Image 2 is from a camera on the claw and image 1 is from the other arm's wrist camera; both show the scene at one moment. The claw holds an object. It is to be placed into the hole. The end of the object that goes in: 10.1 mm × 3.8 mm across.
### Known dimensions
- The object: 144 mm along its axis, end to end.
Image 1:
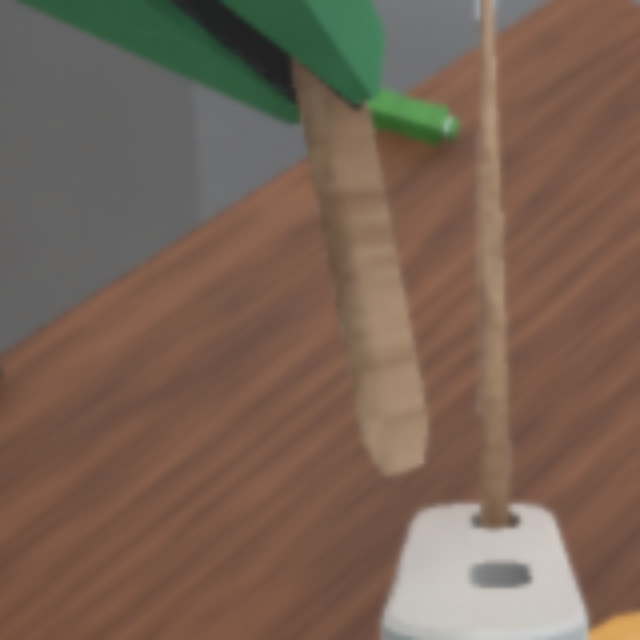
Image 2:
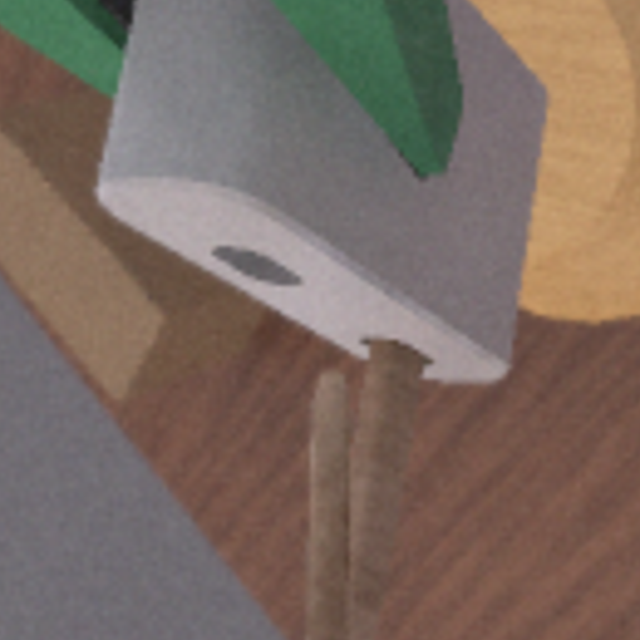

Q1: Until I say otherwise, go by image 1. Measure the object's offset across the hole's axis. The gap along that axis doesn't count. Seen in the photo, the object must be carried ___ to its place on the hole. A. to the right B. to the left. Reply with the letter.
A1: A
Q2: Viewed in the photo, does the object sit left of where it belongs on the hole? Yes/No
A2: Yes
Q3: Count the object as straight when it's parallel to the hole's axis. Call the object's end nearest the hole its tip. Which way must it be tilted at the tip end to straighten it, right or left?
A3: left
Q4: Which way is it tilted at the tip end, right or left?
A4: right
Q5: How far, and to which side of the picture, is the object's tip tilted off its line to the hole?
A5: 10° to the right
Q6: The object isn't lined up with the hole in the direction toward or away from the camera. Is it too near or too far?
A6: Too far
